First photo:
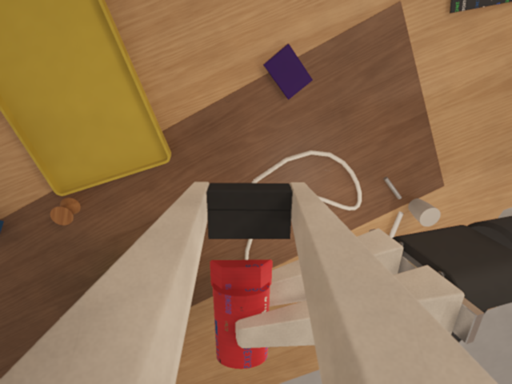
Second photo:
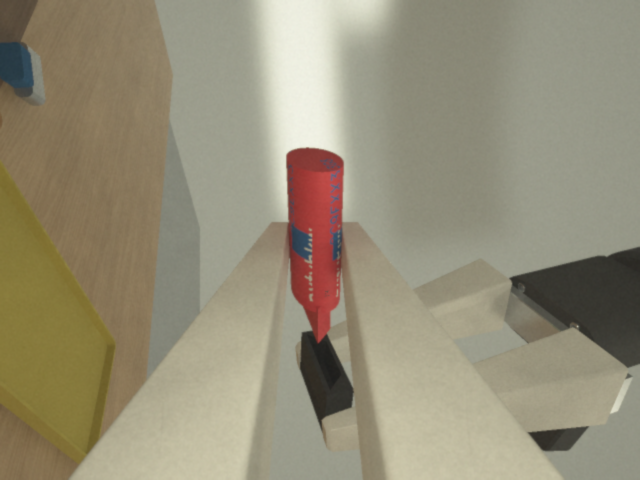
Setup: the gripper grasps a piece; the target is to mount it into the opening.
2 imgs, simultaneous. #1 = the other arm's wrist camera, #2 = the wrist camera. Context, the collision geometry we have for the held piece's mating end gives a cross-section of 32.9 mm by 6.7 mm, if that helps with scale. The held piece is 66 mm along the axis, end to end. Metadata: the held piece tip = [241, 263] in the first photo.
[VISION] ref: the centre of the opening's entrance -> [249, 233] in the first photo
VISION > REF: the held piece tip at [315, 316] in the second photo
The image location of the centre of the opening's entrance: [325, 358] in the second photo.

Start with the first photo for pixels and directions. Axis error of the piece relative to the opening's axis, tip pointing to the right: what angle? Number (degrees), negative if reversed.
-0.1
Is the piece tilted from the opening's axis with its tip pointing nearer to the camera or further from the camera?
nearer
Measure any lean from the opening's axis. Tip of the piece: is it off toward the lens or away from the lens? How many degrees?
Toward the lens, 3.1°
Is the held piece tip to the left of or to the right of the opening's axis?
left
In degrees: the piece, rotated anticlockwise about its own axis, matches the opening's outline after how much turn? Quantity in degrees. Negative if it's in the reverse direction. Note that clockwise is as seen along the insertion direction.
1.1
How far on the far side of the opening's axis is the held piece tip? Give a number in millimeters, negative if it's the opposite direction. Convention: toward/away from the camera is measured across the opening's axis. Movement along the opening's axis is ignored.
4.4
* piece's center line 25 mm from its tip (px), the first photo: [241, 301]
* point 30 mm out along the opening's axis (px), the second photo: [329, 300]
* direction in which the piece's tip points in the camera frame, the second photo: [0.00, 0.89, 0.46]
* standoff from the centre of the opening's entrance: 19.6 mm
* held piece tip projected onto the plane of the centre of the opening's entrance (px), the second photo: [312, 353]
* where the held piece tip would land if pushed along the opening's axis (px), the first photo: [240, 229]
